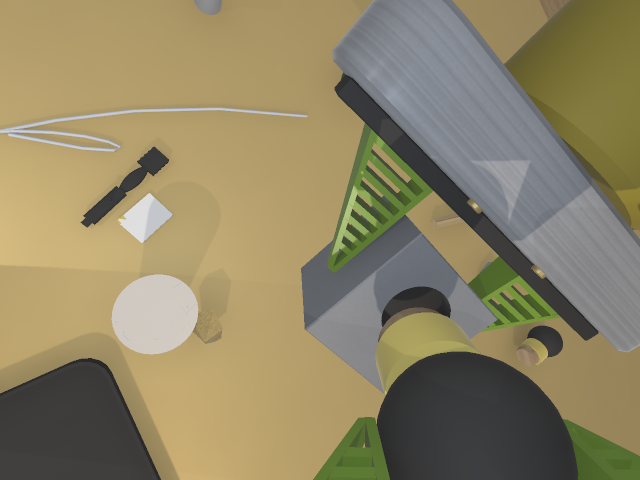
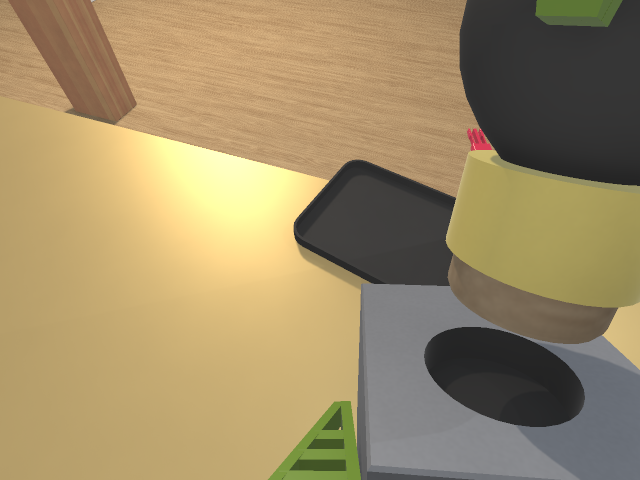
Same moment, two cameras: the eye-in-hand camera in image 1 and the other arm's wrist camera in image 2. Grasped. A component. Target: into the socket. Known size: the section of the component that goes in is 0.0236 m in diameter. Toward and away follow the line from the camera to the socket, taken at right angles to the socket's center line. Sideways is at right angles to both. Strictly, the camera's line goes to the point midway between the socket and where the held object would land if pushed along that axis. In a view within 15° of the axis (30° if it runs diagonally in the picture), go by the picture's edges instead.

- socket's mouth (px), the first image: (416, 317)
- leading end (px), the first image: (414, 339)
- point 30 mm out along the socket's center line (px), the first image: (452, 384)
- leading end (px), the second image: (519, 299)
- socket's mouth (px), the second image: (498, 367)
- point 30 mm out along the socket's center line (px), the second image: (532, 193)
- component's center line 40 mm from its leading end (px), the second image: (624, 21)
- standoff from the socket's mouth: 11.4 mm
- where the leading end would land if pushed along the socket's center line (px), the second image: (507, 356)
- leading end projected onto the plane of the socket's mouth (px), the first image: (404, 317)

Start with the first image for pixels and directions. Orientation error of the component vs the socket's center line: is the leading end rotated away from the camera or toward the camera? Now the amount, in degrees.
away, 7°

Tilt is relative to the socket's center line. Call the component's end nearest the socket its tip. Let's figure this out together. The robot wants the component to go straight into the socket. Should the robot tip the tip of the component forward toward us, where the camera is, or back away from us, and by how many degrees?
Forward toward us, 7 degrees.

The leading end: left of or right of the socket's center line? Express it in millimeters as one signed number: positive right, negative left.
-3.8

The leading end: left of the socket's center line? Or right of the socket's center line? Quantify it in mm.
left, 3.8 mm
